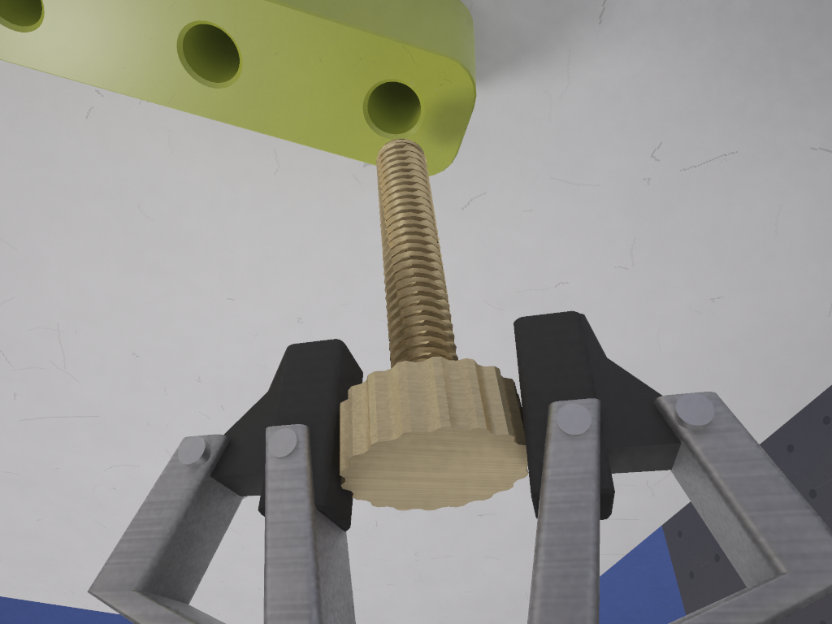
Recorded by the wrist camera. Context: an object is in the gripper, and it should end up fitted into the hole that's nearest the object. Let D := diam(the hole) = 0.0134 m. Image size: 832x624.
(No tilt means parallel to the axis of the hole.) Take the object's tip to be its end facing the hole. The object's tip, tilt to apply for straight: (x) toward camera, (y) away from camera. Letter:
y
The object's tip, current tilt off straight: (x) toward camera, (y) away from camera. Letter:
x
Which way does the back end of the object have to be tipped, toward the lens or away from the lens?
Toward the lens
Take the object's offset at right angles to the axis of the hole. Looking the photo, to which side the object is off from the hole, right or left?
Right
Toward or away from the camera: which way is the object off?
Away from the camera
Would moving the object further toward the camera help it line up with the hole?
Yes
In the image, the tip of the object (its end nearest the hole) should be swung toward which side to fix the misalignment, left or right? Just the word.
right
